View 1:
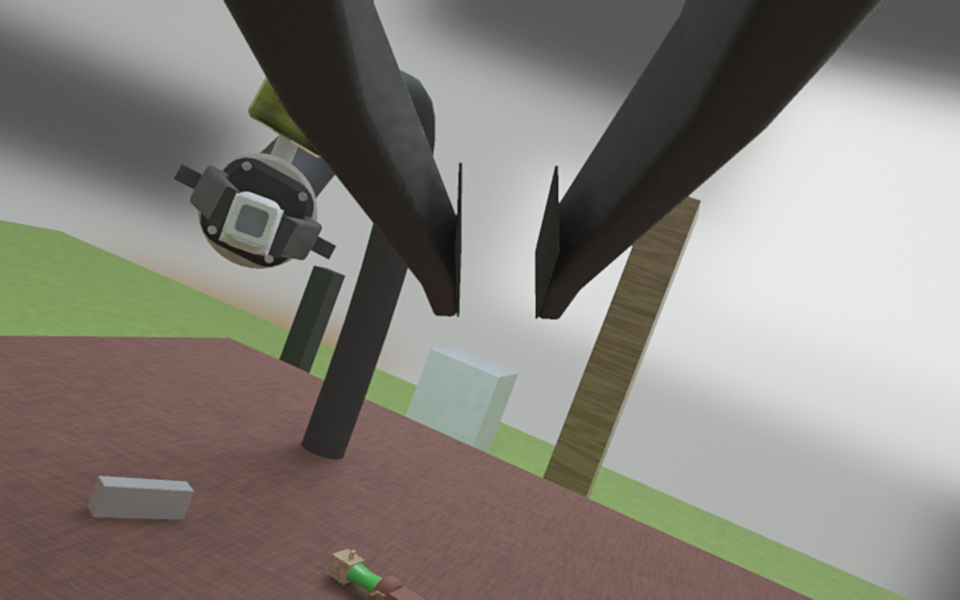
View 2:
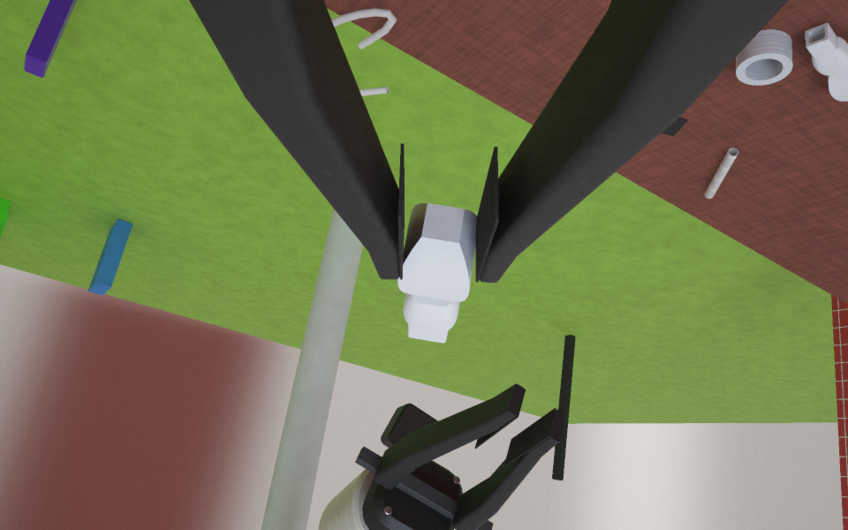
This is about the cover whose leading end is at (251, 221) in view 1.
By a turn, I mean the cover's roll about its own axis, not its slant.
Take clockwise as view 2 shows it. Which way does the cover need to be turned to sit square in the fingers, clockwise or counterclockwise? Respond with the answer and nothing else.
counterclockwise

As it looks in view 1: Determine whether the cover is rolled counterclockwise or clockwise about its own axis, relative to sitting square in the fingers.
counterclockwise

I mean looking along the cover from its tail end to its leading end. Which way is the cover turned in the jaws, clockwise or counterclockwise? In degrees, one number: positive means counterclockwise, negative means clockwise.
-8

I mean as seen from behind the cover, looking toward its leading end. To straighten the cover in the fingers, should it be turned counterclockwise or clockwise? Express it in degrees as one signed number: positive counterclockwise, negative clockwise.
8
